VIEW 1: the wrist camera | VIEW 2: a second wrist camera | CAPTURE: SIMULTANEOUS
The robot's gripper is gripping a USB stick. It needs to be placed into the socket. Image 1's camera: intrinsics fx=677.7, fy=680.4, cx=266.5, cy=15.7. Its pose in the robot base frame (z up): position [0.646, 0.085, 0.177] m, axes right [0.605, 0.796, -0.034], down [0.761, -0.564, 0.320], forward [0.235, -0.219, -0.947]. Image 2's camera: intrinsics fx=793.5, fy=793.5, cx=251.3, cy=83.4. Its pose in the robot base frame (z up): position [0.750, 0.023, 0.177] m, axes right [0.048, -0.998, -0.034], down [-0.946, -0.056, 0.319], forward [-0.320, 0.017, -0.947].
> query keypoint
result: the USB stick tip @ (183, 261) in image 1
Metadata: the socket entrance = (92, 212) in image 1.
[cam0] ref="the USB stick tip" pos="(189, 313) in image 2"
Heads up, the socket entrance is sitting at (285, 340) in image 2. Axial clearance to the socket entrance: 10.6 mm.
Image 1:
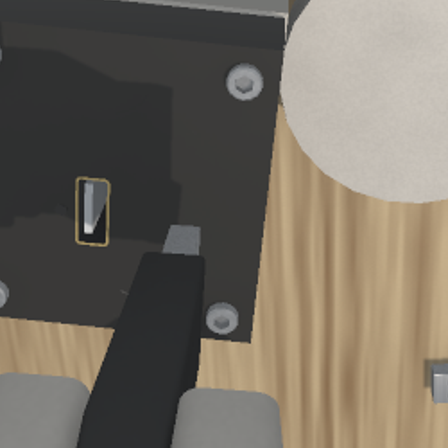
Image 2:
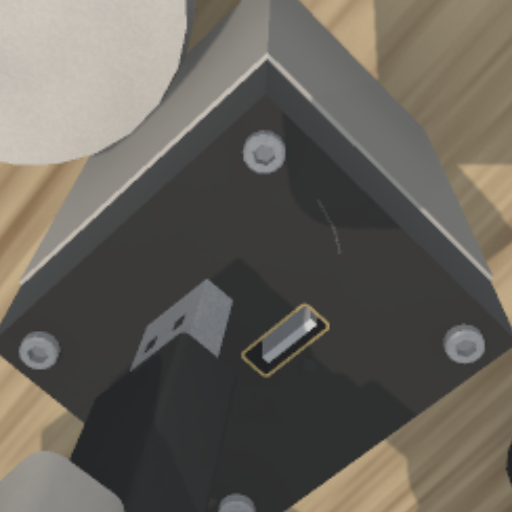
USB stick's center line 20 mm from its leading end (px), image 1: (162, 346)
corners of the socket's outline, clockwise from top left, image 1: (78, 178), (107, 181), (105, 244), (77, 241)
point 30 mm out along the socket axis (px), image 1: (25, 354)
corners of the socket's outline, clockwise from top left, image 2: (242, 354), (305, 304), (328, 326), (265, 375)
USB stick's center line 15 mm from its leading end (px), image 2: (158, 405)
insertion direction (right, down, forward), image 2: [0.03, -0.32, 0.95]
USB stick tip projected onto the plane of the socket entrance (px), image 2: (197, 267)
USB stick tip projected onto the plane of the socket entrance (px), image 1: (193, 219)

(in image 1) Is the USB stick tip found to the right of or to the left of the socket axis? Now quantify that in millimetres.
16 mm right

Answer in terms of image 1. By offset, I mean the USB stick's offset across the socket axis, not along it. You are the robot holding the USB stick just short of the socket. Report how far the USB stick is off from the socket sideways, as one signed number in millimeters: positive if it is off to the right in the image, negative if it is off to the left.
+16 mm

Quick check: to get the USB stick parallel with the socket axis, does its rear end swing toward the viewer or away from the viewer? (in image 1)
away

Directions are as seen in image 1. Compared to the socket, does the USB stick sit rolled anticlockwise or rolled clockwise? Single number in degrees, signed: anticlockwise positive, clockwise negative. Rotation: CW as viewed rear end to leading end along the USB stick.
2
